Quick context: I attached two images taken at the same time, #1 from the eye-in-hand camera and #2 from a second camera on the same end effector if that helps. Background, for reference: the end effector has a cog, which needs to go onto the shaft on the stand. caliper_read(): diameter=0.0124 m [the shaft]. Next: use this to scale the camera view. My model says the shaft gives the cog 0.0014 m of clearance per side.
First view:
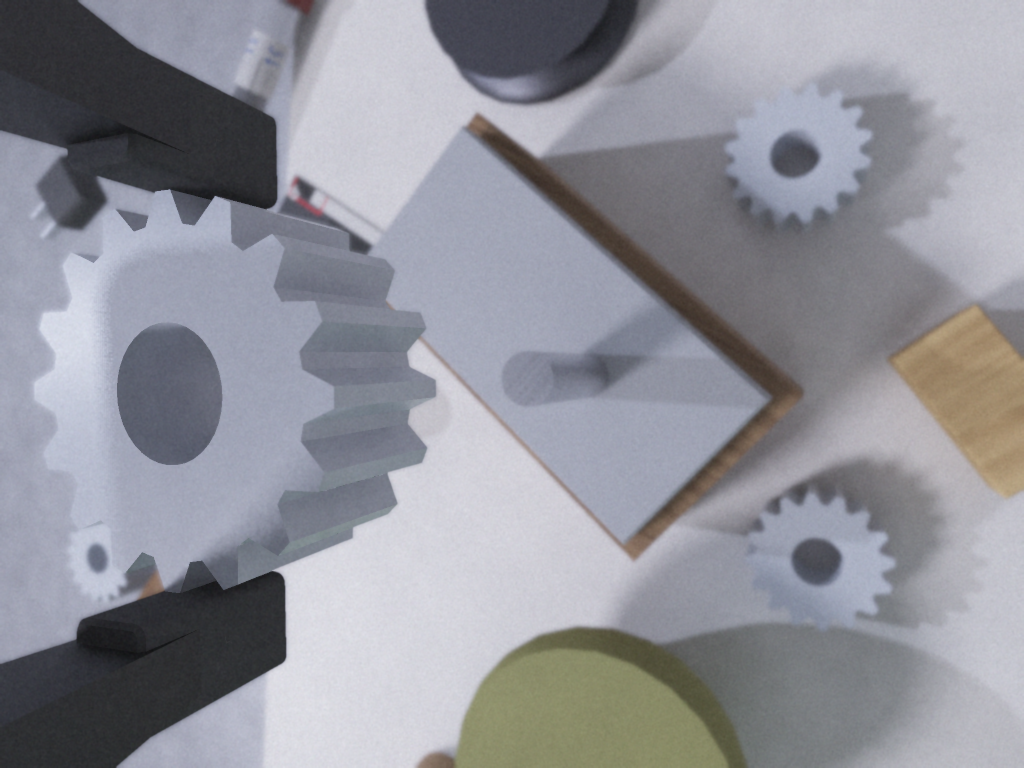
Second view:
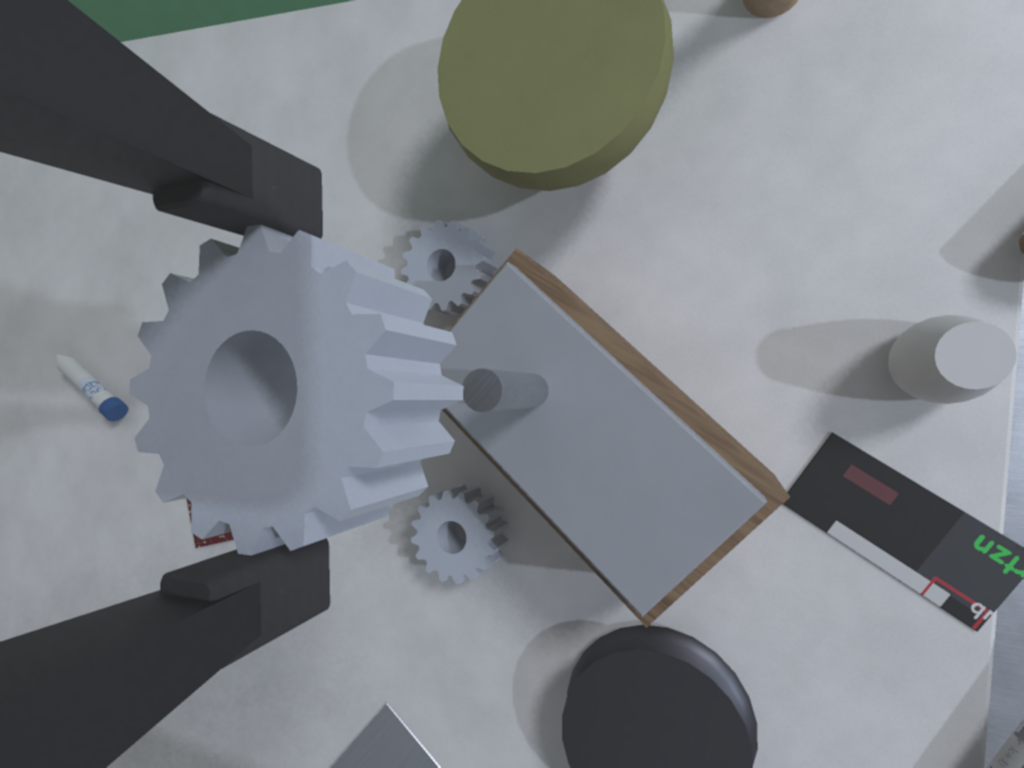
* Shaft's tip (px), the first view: (526, 378)
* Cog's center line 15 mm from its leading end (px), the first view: (204, 391)
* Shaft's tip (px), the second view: (481, 390)
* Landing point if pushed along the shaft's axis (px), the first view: (505, 377)
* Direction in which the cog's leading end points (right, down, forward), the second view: [0.33, 0.03, 0.94]
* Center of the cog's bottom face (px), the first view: (293, 386)
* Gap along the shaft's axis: 71.2 mm
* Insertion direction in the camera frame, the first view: [0.38, -0.02, 0.92]
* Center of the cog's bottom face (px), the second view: (342, 391)
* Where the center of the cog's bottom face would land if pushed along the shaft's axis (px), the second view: (499, 391)
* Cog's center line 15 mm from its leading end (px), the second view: (276, 389)
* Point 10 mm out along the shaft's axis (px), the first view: (509, 379)
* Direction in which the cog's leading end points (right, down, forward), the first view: [0.39, -0.04, 0.92]
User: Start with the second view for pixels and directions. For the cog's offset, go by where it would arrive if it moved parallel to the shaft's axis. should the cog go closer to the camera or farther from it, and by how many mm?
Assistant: farther from the camera, 5.2 mm
